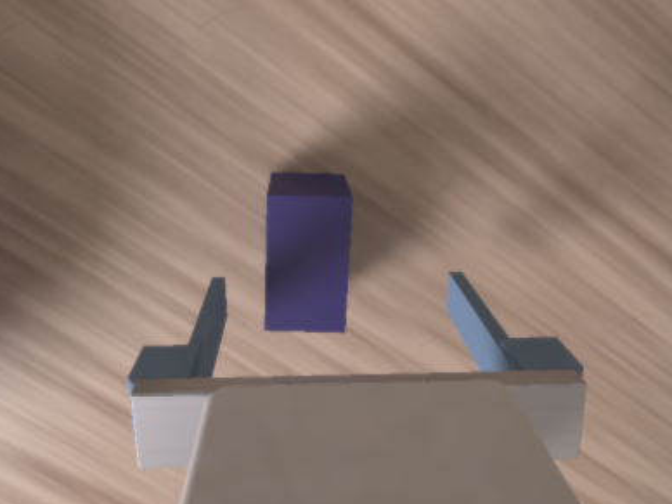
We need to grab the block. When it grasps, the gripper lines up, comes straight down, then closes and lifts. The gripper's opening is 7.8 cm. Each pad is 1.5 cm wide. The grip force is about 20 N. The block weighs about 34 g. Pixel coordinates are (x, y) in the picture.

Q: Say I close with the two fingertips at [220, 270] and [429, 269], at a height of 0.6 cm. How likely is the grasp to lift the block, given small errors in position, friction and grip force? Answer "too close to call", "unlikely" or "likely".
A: likely
